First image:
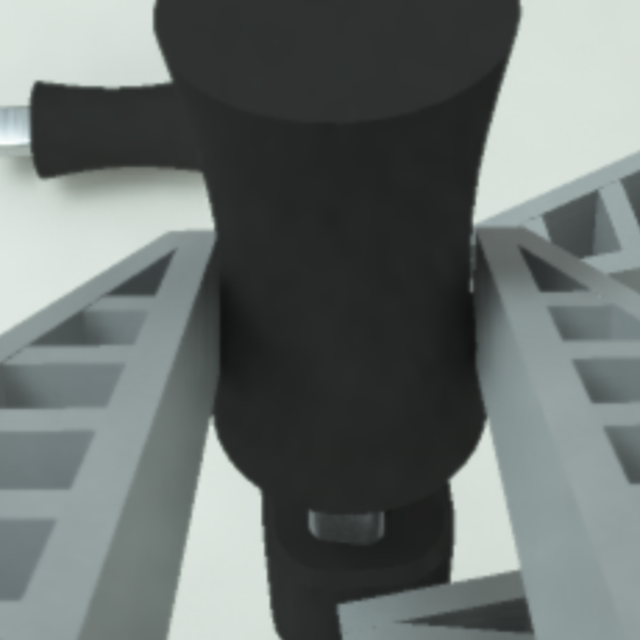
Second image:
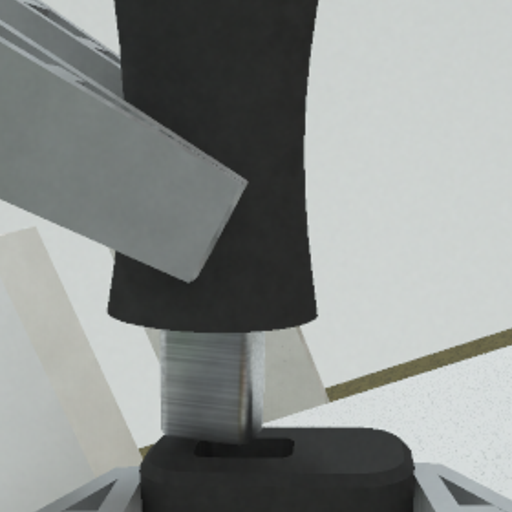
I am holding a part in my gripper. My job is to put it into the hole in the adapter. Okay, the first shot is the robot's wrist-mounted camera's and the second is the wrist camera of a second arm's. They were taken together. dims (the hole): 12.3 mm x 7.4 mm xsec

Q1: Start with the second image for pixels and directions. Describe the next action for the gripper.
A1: Tilt the part's rear end 2.8° left, pivoting on its tip. Twist it 12.5° counterclockwise, as seen from its rear end. Move the part 4.0 mm right and 0.8 mm closer to the camera. Then push it straight in.
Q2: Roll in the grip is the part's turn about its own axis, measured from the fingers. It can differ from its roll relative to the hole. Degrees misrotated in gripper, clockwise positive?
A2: +8.3°
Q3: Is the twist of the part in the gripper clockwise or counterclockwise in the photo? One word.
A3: clockwise
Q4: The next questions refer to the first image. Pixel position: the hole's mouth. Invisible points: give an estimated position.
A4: (352, 468)
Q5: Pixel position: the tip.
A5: (352, 493)
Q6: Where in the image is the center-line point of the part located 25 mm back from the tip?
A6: (347, 326)
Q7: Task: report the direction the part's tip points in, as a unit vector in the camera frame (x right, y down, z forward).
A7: [0.03, 0.71, 0.70]
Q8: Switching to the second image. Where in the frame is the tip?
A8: (212, 432)
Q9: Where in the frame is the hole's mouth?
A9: (244, 447)
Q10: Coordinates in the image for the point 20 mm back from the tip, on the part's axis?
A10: (213, 271)
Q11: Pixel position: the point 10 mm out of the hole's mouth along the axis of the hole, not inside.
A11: (242, 369)
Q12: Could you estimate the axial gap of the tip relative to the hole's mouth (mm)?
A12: 1.9
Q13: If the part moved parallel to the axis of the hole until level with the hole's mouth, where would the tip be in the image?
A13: (212, 446)
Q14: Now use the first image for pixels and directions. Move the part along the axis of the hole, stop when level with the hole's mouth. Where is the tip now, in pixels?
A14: (352, 503)
